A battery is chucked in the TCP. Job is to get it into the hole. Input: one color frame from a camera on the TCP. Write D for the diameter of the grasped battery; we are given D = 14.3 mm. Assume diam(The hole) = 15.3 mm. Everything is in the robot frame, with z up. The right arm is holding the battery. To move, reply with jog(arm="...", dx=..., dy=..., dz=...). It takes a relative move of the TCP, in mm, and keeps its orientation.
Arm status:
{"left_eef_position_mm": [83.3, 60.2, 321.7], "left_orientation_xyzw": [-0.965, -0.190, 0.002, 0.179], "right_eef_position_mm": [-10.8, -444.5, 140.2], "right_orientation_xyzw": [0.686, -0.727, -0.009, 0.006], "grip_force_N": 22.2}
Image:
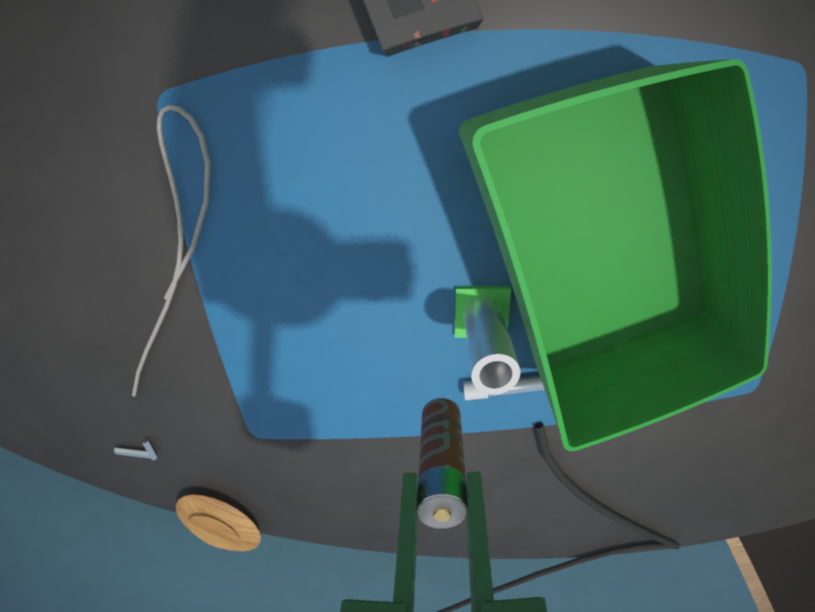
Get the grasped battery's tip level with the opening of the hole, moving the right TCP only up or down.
jog(arm="right", dx=0.0, dy=0.0, dz=-36.5)
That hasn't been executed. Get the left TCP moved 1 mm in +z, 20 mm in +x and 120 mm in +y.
jog(arm="left", dx=20.0, dy=120.0, dz=1.0)
